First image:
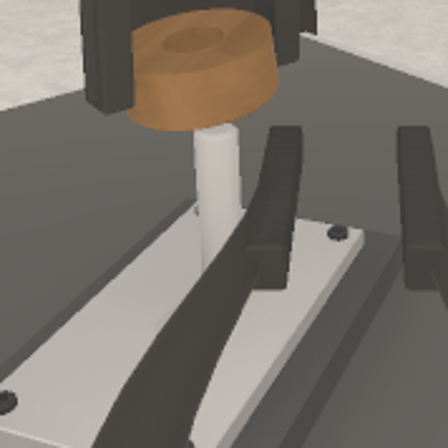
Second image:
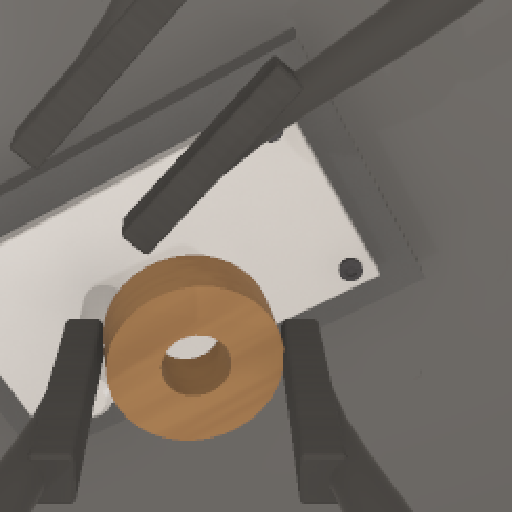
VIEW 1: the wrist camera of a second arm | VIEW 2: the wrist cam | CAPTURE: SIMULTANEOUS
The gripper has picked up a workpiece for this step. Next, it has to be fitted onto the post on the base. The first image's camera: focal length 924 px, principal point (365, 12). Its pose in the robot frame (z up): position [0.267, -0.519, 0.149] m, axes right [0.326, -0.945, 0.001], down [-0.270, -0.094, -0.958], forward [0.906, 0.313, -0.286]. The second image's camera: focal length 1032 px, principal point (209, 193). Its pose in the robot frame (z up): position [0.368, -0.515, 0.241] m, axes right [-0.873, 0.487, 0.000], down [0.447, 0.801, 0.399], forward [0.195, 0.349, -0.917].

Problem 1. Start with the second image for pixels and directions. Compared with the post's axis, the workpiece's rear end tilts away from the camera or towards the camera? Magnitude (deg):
towards, 1°

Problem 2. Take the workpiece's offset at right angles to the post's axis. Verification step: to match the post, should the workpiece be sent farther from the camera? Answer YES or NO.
YES

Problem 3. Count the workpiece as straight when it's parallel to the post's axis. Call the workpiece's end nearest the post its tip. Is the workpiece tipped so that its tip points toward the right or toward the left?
Its tip points toward the left.

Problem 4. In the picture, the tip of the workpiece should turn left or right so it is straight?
right
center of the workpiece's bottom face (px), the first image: (203, 93)
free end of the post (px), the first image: (215, 127)
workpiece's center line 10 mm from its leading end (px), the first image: (194, 47)
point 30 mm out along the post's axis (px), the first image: (209, 9)
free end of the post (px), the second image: (86, 400)
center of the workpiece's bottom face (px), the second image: (187, 330)
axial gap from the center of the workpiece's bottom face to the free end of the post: 24.2 mm
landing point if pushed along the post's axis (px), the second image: (190, 266)
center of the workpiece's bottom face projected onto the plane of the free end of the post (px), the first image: (209, 203)
